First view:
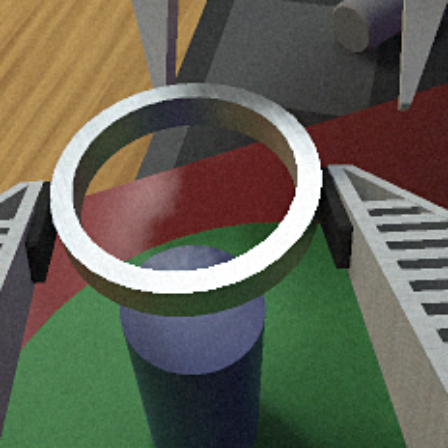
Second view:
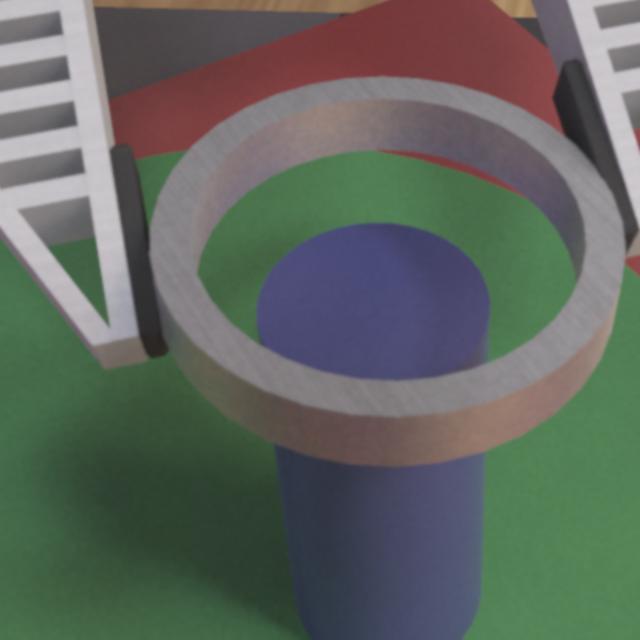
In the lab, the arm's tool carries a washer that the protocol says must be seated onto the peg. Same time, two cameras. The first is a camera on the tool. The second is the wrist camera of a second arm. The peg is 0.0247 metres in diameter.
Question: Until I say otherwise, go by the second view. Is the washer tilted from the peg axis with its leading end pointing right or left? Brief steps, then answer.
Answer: Leading end at (387,276)
10 mm back along its center line: (390,198)
If it were straight, that would be at (384,197)
The difference has a component of 6.4 px right
At about 11.42 px/mm, that's 6.4 / 11.42 = 0.6 mm
Its top leans asin(0.6 / 10) = 3° that way, so its leading end points left
Answer: Left
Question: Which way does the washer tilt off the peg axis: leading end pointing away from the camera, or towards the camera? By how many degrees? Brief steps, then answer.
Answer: Leading end at (387,276)
10 mm back along its center line: (390,198)
If it were straight, that would be at (384,197)
The difference has a component of 1.1 px towards the camera
At about 7.81 px/mm, that's 1.1 / 7.81 = 0.1 mm
Its top leans asin(0.1 / 10) = 1° that way, so its leading end points away from the camera
Answer: Away, 1°
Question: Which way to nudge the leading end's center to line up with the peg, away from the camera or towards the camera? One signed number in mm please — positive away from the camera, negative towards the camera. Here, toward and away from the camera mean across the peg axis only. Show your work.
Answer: The second view: leading end at (387,276), peg at (373,304)
The first view: leading end at (187,202), peg at (192,305)
Let g be the gap along the axis, d the offset away from the second view's camera, and s the offset to the right in the second view
s ≈ 1.5 mm
In the second view it looks 2.5 mm out along the axis: 0.67 g + 0.74 d - 0.01 s = 2.5
In the first view it looks 16.5 mm out along the axis: 0.48 g - 0.85 d + 0.2 s = 16.5
Solving: g = 15.3 mm, d = -10.4 mm
Answer: 10.4
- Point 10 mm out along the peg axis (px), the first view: (188,275)
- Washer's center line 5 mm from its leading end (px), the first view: (183,183)
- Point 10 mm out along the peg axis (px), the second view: (369,236)
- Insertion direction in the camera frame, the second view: [0.01, 0.76, 0.64]
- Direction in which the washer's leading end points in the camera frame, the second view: [-0.05, 0.76, 0.65]
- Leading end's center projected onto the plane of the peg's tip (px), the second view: (392,380)
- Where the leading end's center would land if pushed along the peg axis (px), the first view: (191,253)
